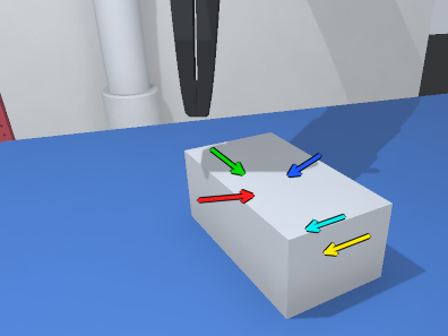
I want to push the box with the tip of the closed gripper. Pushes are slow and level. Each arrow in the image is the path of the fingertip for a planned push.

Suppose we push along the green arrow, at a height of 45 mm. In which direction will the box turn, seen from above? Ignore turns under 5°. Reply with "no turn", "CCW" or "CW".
no turn
